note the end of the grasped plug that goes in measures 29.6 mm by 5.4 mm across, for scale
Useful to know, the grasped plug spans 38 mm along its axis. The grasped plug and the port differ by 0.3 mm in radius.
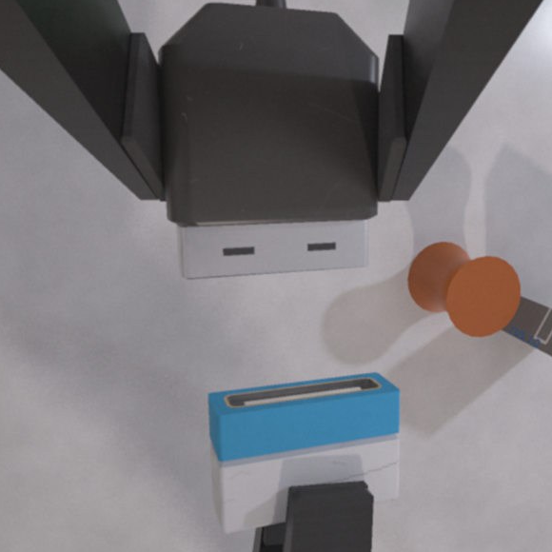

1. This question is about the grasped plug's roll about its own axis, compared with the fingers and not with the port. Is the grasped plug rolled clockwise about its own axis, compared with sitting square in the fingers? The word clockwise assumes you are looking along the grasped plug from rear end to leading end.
No

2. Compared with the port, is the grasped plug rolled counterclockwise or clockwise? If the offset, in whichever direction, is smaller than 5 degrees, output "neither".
neither

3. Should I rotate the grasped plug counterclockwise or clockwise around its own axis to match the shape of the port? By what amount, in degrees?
Clockwise, 2 degrees

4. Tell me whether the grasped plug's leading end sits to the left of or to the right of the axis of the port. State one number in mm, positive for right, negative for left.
-4.4

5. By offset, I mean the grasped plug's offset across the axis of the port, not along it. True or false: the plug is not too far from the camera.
True
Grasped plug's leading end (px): [276, 270]
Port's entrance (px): [304, 391]
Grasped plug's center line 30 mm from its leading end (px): [272, 69]
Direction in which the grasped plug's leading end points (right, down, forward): [0.01, 0.98, 0.19]
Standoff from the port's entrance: 27.5 mm
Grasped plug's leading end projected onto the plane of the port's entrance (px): [280, 435]
